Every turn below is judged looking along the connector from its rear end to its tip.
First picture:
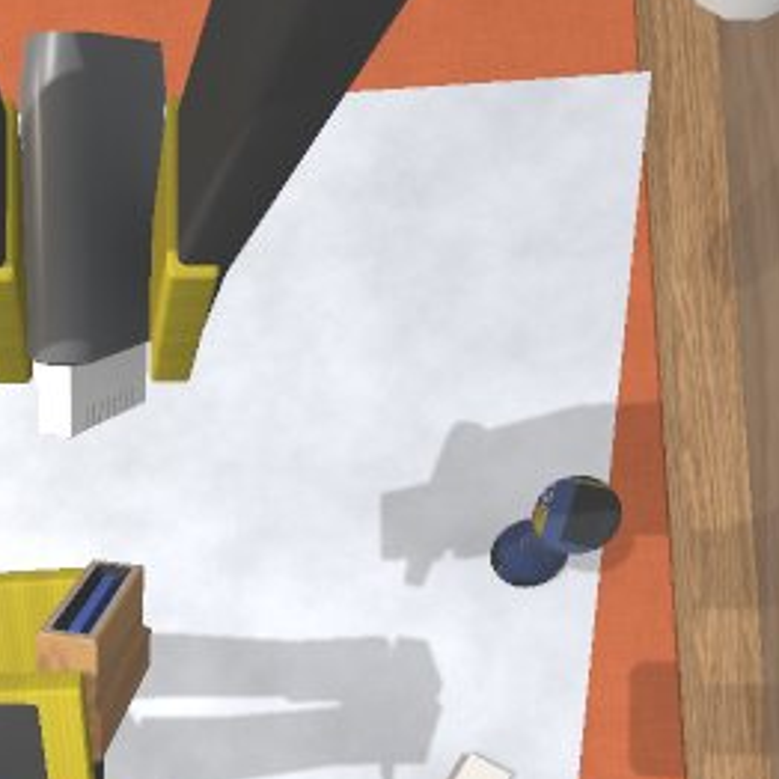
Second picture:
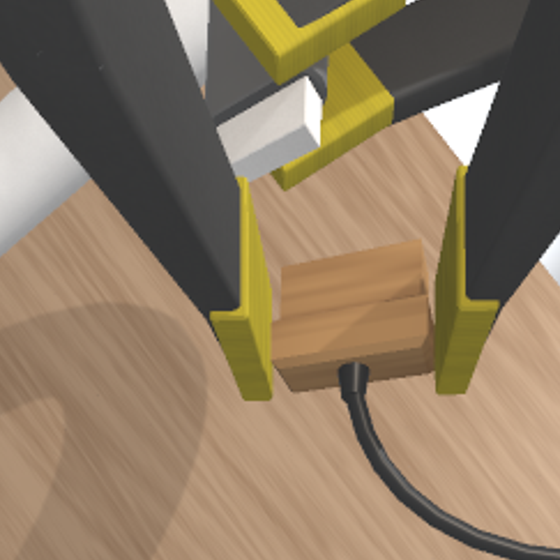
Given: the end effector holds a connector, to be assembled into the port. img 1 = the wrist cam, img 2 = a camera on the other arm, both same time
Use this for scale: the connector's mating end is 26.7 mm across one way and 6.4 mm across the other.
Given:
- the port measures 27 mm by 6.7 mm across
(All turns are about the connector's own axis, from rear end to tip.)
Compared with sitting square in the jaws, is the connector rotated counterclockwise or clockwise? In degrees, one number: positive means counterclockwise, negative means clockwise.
-31
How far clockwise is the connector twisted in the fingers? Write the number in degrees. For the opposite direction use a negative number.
31
